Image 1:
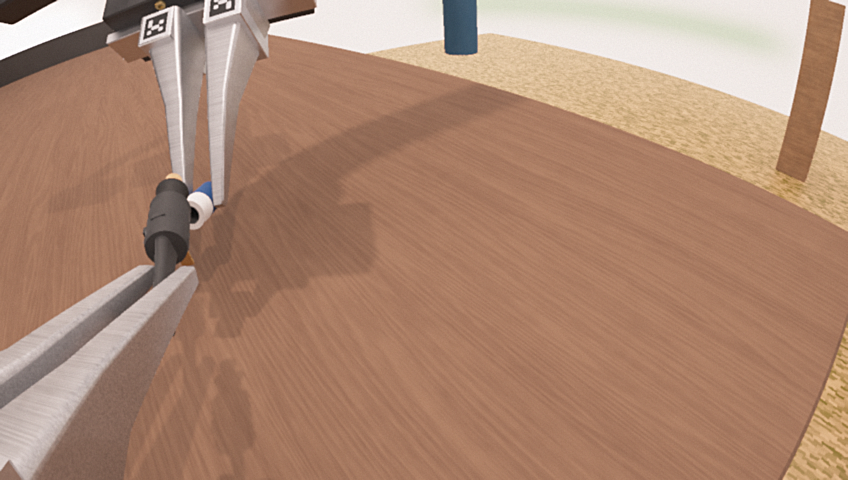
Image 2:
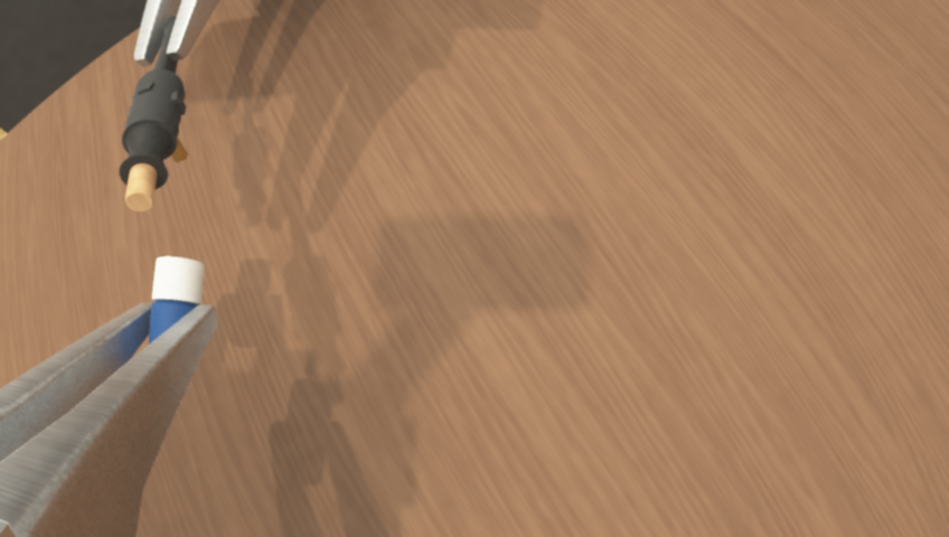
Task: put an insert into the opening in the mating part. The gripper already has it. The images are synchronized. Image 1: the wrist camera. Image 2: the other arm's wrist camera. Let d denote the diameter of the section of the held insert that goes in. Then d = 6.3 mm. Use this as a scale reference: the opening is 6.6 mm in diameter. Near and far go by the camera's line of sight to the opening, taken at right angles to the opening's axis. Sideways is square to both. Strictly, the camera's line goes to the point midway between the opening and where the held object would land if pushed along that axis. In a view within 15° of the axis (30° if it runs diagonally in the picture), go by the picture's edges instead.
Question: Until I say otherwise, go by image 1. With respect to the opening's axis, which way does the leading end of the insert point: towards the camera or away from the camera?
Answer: Away

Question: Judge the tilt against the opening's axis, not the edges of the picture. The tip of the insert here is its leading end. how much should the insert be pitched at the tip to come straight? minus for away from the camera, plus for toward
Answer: +7°

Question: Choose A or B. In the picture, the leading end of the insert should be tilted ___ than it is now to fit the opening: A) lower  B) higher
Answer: A

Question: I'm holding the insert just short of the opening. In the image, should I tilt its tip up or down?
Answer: Down
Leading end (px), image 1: (173, 180)
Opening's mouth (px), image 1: (190, 215)
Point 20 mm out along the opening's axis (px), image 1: (168, 237)
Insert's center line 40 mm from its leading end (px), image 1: (165, 254)
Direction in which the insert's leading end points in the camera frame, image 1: [-0.36, -0.60, 0.71]
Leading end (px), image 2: (138, 202)
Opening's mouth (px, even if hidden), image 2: (180, 262)
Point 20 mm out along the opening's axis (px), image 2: (192, 179)
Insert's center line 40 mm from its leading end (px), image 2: (162, 83)
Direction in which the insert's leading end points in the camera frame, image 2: [0.26, 0.84, -0.48]
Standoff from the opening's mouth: 9.1 mm
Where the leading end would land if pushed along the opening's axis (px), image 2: (132, 245)
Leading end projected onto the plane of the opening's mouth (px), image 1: (184, 173)
